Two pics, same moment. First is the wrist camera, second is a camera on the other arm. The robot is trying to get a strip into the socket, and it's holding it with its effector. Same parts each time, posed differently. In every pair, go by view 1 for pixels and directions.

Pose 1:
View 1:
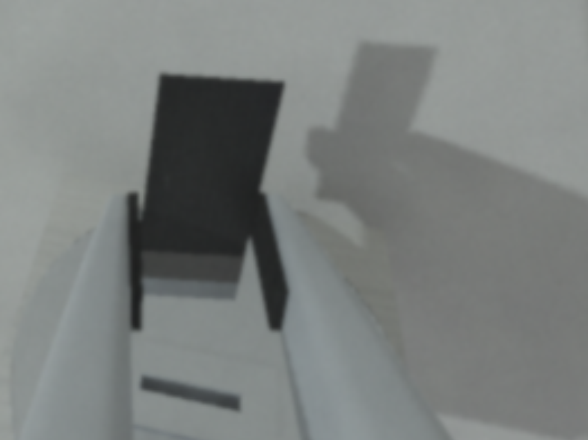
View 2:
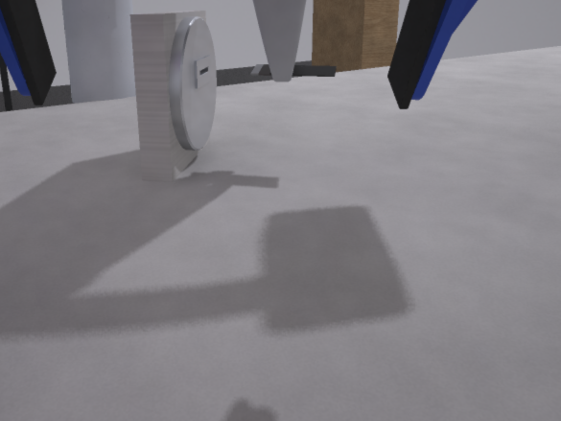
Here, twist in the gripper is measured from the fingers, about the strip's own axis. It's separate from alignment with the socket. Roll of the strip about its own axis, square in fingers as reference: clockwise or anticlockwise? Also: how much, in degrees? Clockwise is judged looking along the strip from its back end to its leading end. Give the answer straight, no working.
clockwise, 1 deg

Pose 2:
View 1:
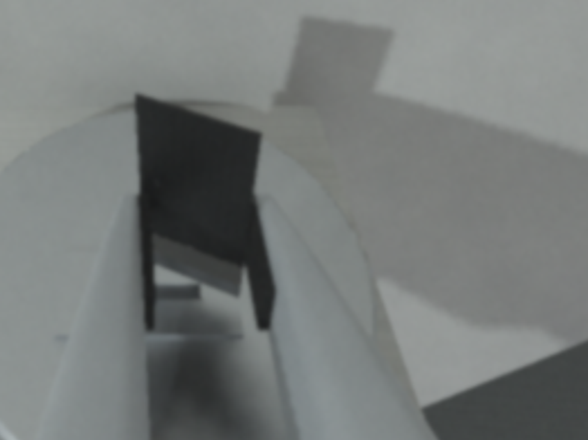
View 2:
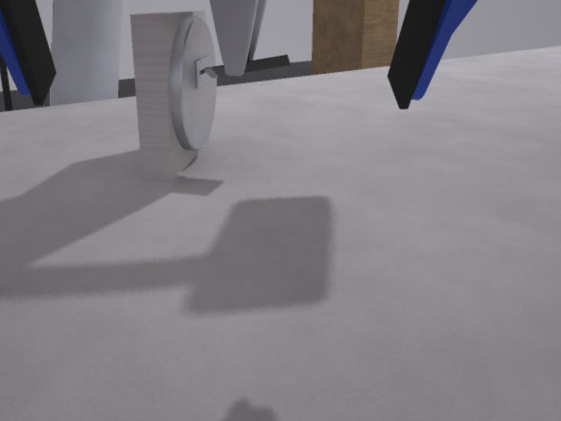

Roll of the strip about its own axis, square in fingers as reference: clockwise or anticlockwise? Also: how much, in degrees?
clockwise, 24 deg

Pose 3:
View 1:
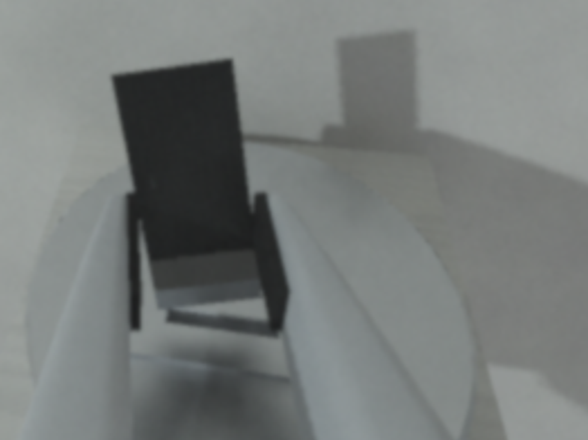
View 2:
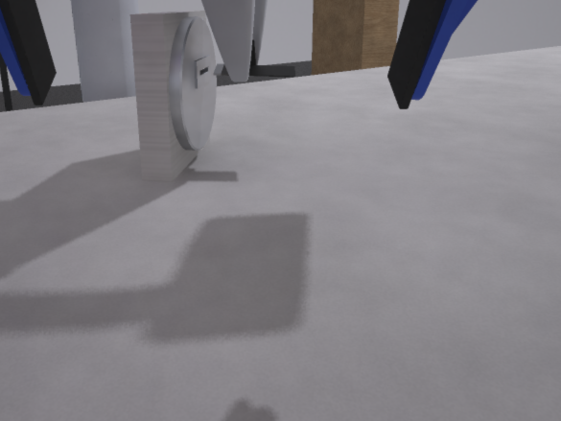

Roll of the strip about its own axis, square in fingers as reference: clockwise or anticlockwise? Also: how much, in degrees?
0 deg

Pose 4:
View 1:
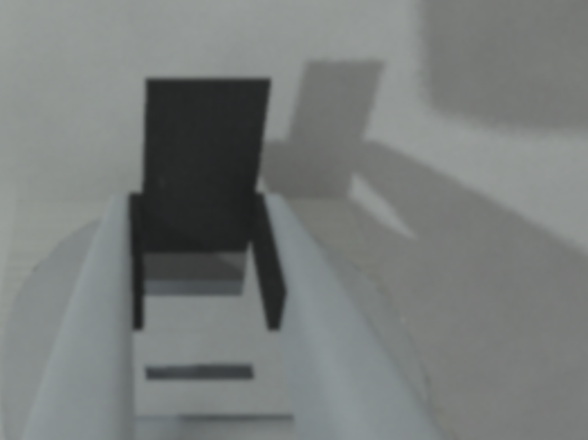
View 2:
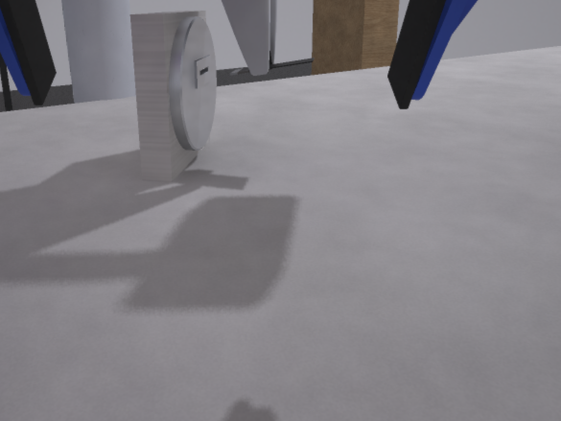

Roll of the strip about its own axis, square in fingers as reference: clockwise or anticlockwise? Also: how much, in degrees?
0 deg

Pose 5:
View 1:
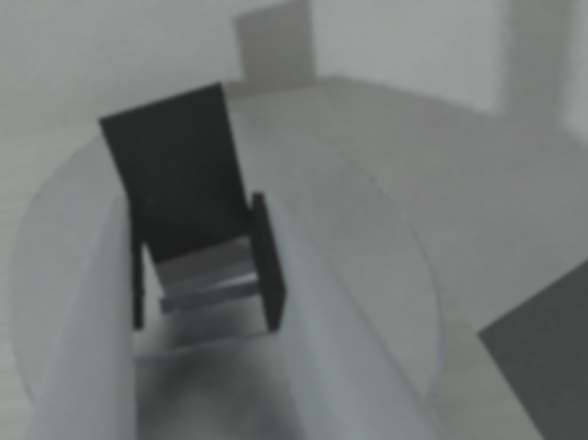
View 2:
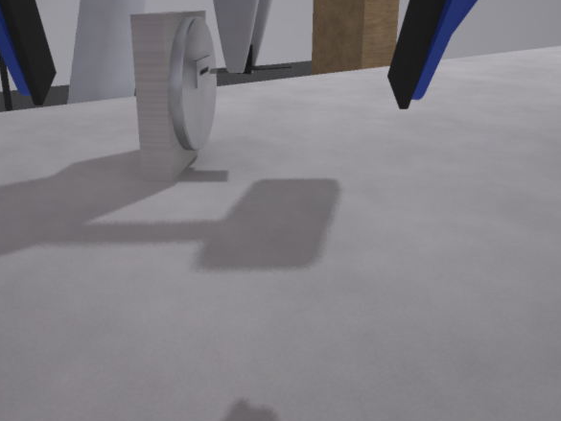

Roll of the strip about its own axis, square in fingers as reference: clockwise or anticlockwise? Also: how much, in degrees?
anticlockwise, 10 deg

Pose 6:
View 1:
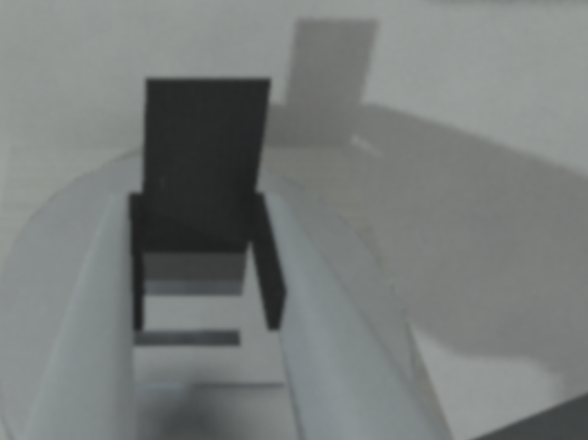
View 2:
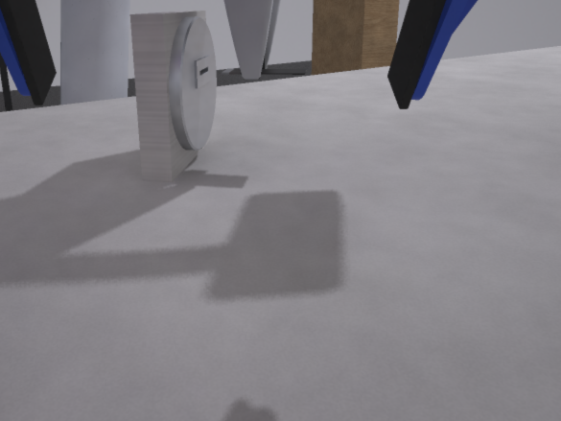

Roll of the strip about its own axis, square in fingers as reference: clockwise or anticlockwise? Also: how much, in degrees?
0 deg
